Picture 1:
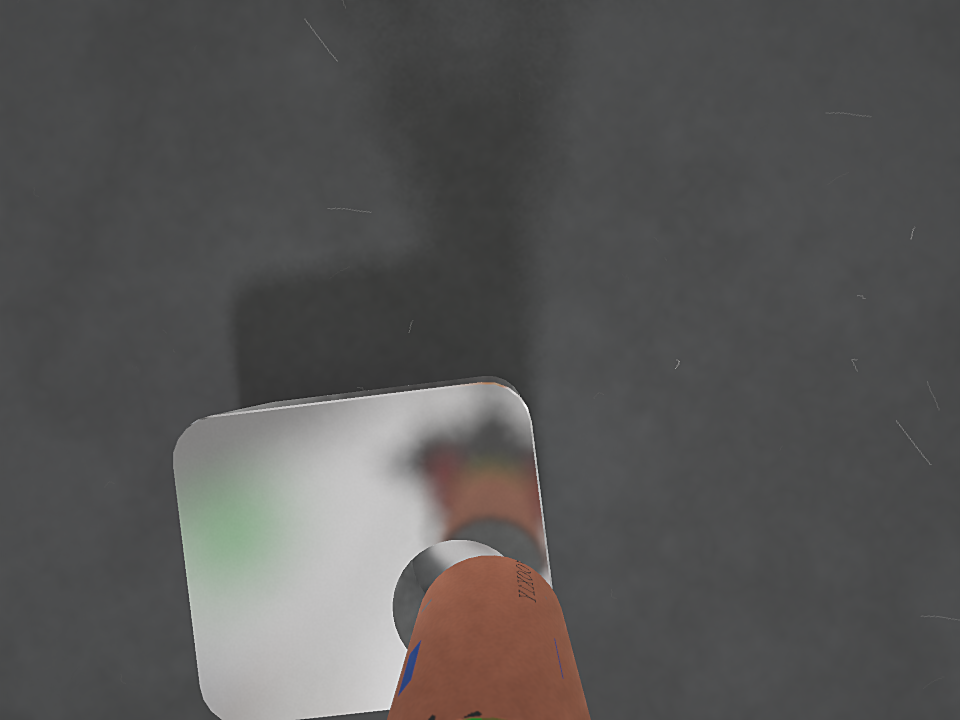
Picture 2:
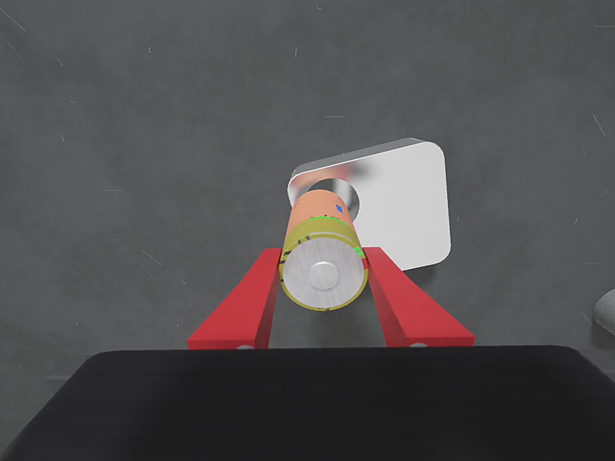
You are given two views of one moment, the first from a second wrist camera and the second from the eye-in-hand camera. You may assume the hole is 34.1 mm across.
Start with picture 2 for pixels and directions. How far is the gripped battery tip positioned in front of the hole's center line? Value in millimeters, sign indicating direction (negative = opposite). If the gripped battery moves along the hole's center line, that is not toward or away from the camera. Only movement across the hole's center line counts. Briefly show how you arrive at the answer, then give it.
Picture 2: tip at (319, 217), hole at (331, 206)
Picture 1: tip at (490, 628), hole at (460, 607)
Let g be the gap along the axis, d the offset away from picture 2's camera, and s the offset to the right in picture 2
s ≈ -7.8 mm
In picture 2 it looks 5.0 mm out along the axis: 0.31 g + 0.95 d + 0.07 s = 5.0
In picture 1 it looks 3.0 mm out along the axis: 0.51 g - 0.85 d + 0.14 s = 3.0
Solving: g = 11.5 mm, d = 2.1 mm
Answer: -2.1

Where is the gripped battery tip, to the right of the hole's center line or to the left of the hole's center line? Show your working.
Tip at (319, 217), hole at (331, 206)
Gap along the axis ≈ 11.6 mm
Pushed straight in, it lands at (319, 211)
Its miss has a component of 12.9 px to the left
Scale that way ≈ 1.66 px/mm
Offset = 12.9 / 1.66 = 7.8 mm
Answer: Left

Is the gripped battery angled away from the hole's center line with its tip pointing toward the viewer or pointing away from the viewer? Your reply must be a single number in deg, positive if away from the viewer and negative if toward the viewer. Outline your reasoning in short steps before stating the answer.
If it were straight, the gripped battery would be seen about 20° from end-on
It's seen about 20° from end-on
Its rear end leans 20 - 20 = 0°
Answer: 0
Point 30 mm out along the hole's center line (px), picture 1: (447, 703)
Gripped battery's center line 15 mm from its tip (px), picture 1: (489, 677)
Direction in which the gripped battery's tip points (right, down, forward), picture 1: [0.02, 0.00, 1.00]
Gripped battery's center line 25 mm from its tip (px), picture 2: (320, 235)
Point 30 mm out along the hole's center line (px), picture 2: (335, 224)
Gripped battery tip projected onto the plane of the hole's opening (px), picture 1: (490, 599)
